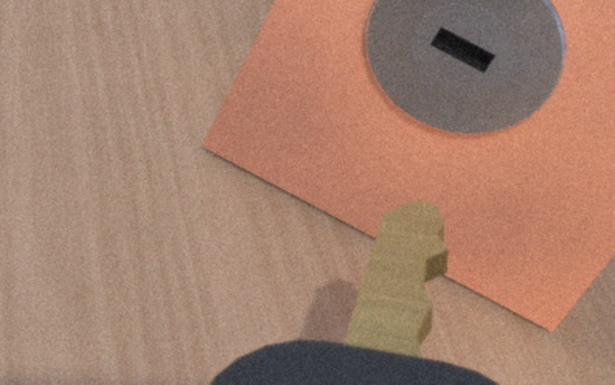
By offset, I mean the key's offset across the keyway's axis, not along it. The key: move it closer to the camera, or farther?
Closer
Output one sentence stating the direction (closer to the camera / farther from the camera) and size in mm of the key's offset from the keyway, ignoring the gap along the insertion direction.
The key is 2.3 mm farther from the camera.
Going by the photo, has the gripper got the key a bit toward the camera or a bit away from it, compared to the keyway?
A bit away from the camera, 2.3 mm.
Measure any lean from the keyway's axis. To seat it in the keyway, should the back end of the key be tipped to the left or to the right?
right
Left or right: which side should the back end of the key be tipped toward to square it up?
Right
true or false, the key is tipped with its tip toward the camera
false
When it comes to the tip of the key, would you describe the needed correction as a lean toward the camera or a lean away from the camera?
Toward
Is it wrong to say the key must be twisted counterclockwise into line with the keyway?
Yes
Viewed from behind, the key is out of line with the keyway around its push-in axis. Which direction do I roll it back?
Clockwise
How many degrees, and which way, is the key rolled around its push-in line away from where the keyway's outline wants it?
25° counterclockwise.
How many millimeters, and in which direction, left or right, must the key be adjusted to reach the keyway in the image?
0.8 mm, right
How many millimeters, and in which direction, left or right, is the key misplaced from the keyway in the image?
0.8 mm, left
